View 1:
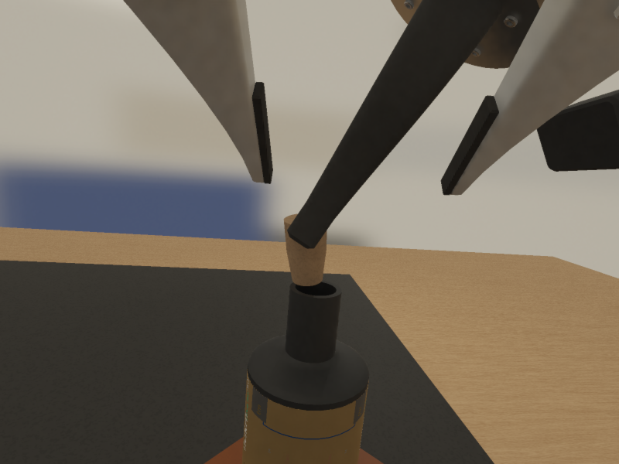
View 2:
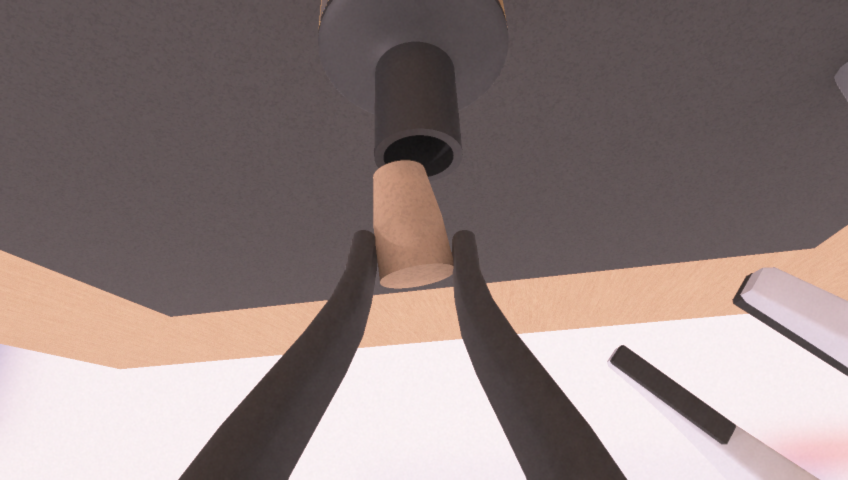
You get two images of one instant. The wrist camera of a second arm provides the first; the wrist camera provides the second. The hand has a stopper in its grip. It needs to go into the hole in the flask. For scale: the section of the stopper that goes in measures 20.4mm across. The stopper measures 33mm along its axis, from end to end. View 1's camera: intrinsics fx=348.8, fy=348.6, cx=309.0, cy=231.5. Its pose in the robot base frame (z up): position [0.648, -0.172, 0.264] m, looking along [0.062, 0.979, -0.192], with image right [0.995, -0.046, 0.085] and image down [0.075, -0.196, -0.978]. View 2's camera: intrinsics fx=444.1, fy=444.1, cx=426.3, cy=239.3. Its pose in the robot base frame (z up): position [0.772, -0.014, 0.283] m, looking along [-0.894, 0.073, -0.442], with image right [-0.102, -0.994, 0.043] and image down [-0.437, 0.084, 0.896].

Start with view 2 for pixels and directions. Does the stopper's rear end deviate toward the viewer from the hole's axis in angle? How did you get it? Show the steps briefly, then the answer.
Leading end at [399, 174]
30 mm back along its center line: [416, 266]
If it were straight, that would be at [400, 264]
The difference has a component of 4.2 px away from the viewer
At about 1.4 px/mm, that's 4.2 / 1.4 = 3.0 mm
Its rear end leans asin(3.0 / 30) = 6° that way, so its leading end points toward the viewer
Answer: no

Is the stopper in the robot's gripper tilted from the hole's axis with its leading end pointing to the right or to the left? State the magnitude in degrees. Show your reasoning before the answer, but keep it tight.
Leading end at [399, 174]
30 mm back along its center line: [416, 266]
If it were straight, that would be at [400, 264]
The difference has a component of 15.2 px to the right
At about 3.56 px/mm, that's 15.2 / 3.56 = 4.3 mm
Its rear end leans asin(4.3 / 30) = 8° that way, so its leading end points to the left
Answer: 8° left

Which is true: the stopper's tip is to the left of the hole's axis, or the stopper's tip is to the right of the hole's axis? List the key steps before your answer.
Leading end at [399, 174], hole at [418, 158]
Gap along the axis ≈ 2.3 mm
Pushed straight in, it lands at [399, 168]
Its miss has a component of 19.9 px to the left
Scale that way ≈ 3.28 px/mm
Offset = 19.9 / 3.28 = 6.1 mm
Answer: left

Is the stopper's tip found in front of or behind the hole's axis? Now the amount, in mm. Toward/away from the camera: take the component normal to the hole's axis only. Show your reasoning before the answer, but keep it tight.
View 2: leading end at [399, 174], hole at [418, 158]
View 1: leading end at [307, 279], hole at [315, 288]
Let g be the gap along the axis, d the offset away from view 2's camera, and s the offset to the right in view 2
s ≈ -6.1 mm
In view 2 it looks 4.7 mm out along the axis: 0.8 g + 0.6 d + 0.02 s = 4.7
In view 1 it looks -4.9 mm across the axis (right is positive): -1.0 d - 0.02 s = -4.9
Solving: g = 2.3 mm, d = 5.0 mm
Answer: 5.0 mm behind

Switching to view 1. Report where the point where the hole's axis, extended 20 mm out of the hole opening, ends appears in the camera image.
[319, 250]

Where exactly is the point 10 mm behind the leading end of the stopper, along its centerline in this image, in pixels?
[306, 261]

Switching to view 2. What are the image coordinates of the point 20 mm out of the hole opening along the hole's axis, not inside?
[421, 216]

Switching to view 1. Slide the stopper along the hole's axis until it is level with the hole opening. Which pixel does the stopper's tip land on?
[307, 283]
